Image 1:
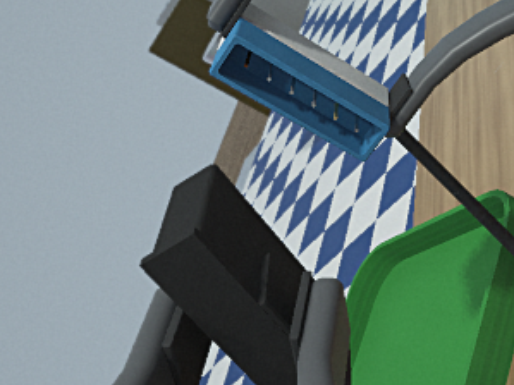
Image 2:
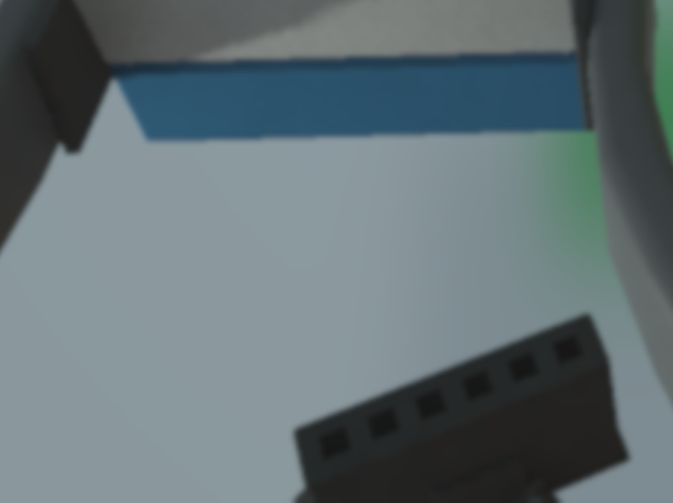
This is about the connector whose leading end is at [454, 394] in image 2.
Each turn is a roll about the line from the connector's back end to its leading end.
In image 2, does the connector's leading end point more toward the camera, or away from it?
toward
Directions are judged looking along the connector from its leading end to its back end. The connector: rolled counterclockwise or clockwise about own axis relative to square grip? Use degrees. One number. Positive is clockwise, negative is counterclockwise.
27
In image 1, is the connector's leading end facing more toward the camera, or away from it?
away
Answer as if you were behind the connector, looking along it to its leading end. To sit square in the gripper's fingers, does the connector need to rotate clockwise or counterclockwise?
clockwise
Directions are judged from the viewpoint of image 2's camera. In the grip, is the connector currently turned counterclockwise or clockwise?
clockwise
